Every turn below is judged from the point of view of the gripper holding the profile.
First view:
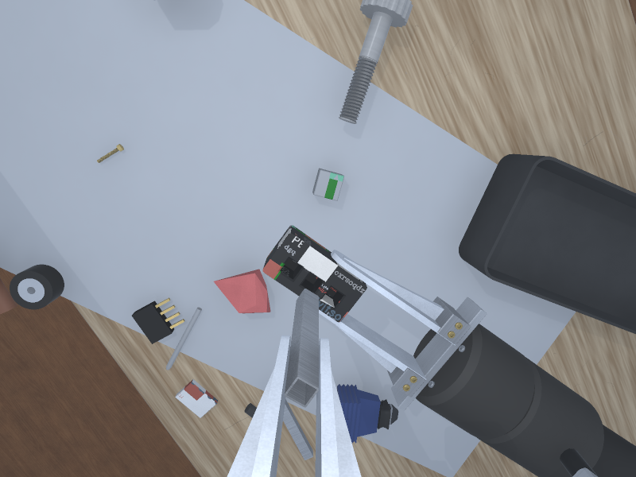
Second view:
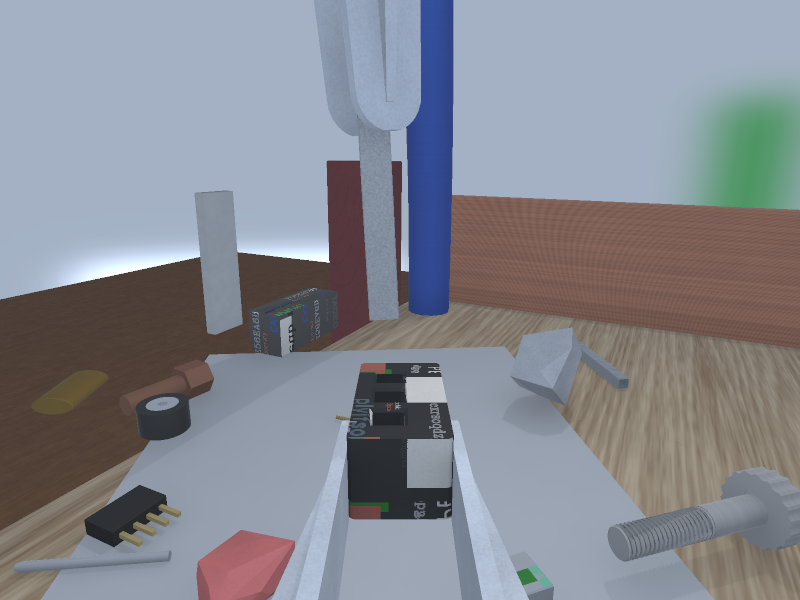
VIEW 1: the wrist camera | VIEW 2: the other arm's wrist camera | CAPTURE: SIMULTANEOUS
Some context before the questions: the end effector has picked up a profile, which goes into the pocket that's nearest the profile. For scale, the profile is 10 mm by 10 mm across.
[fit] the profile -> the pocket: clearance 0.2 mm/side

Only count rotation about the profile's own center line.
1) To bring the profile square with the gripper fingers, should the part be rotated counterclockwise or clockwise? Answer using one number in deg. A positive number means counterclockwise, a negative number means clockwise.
29
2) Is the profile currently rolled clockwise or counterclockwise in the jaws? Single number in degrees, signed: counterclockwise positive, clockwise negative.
-29
